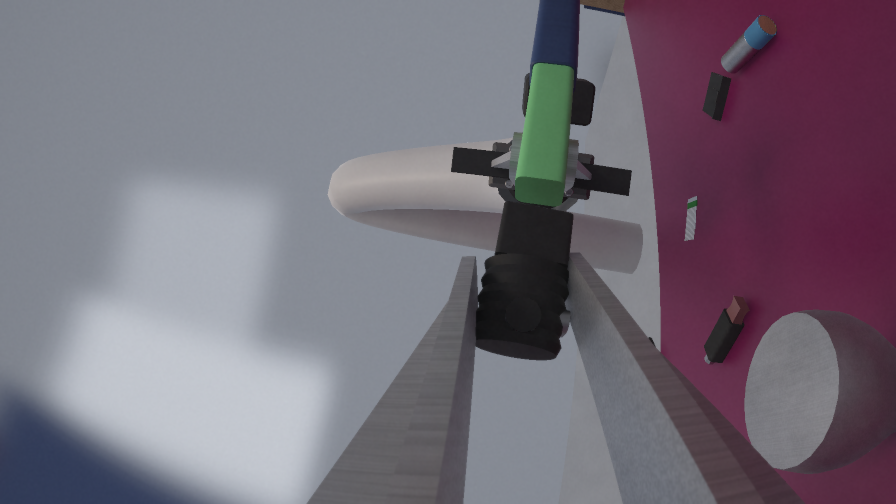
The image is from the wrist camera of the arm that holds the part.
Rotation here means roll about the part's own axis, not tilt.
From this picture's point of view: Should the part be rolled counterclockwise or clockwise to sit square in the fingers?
counterclockwise
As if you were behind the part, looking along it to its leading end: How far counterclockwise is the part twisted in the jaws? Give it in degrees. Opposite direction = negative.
-4
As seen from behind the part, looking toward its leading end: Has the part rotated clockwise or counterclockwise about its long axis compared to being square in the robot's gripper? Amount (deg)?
4° clockwise
